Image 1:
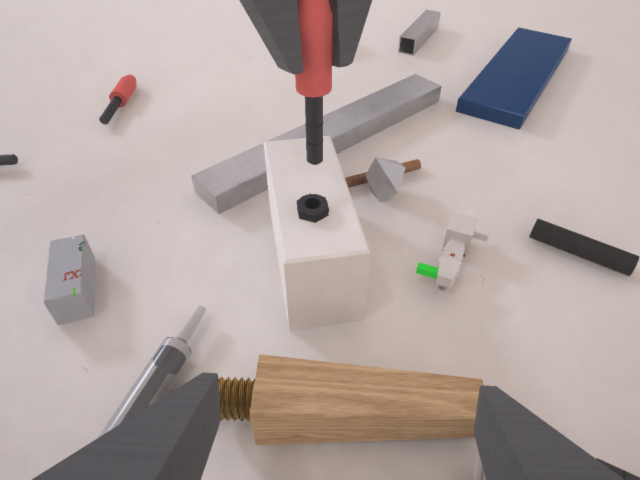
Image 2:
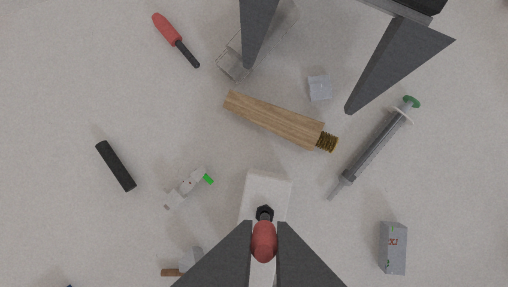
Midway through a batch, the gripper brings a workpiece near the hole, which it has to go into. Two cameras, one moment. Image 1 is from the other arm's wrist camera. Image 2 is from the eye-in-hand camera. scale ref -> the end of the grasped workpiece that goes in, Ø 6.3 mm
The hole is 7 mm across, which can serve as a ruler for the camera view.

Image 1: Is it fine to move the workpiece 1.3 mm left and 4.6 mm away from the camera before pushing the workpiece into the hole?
Yes. It's already straight, so go ahead.
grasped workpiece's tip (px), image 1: [314, 161]
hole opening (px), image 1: [312, 203]
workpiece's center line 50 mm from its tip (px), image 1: [312, 28]
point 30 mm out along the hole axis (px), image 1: [311, 143]
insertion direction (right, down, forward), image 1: [-0.01, 0.71, 0.70]
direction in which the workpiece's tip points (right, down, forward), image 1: [-0.01, 0.71, 0.70]
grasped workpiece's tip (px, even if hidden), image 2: [264, 217]
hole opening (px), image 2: [264, 215]
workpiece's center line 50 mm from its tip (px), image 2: [264, 244]
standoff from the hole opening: 24.7 mm
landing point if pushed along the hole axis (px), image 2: [265, 208]
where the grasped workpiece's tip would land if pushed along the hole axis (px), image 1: [315, 210]
